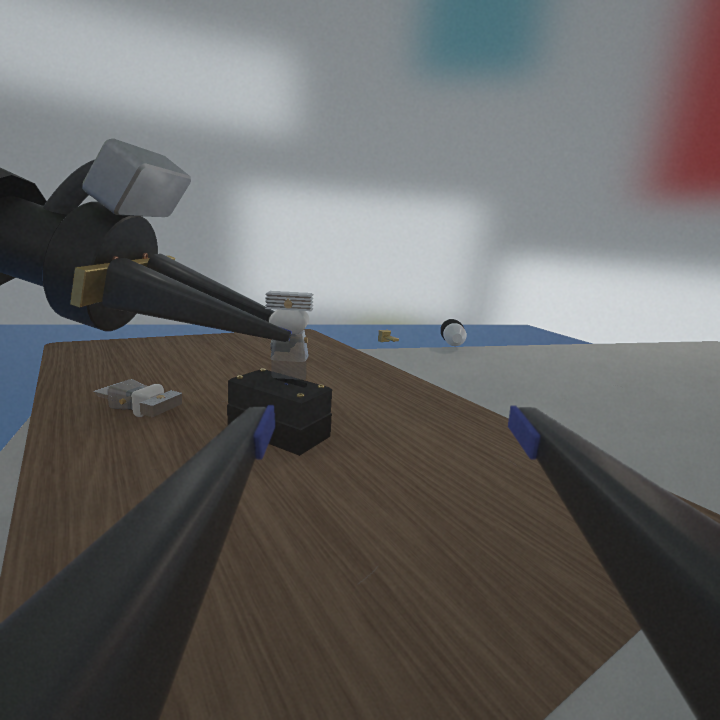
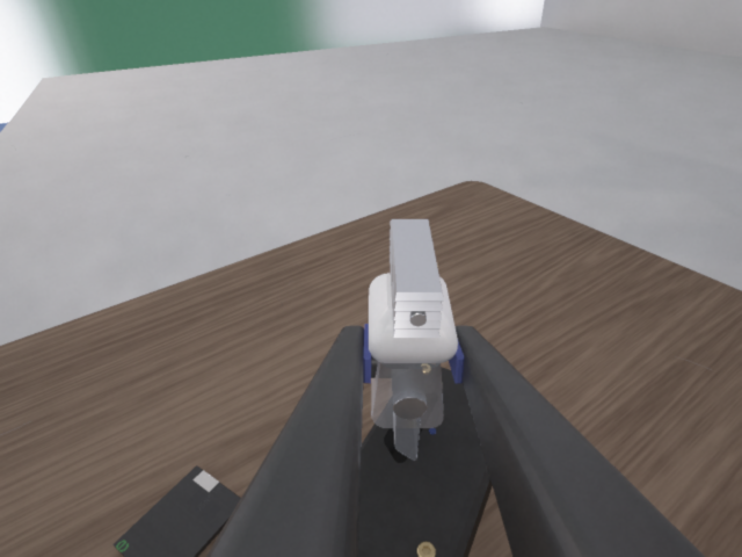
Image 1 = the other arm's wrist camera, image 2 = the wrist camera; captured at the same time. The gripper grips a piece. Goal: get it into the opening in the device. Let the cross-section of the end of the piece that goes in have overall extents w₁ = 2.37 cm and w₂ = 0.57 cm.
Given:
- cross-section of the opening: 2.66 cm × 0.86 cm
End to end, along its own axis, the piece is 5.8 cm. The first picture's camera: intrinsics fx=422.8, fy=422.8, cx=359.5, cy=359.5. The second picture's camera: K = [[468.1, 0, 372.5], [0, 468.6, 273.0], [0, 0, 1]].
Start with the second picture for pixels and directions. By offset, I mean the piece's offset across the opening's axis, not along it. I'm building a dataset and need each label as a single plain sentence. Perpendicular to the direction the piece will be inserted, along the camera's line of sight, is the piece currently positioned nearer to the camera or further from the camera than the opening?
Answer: It is positioned nearer to the camera.

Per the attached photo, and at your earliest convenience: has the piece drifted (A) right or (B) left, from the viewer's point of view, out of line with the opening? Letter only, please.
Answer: B

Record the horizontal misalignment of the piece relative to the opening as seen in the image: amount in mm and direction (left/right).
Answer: 2 mm left

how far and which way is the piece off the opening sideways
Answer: 2 mm left

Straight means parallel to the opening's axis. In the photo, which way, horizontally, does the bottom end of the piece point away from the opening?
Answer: Left

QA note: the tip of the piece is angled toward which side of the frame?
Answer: Left

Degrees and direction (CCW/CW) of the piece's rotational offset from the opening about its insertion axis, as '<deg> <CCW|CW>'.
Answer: 28 CCW
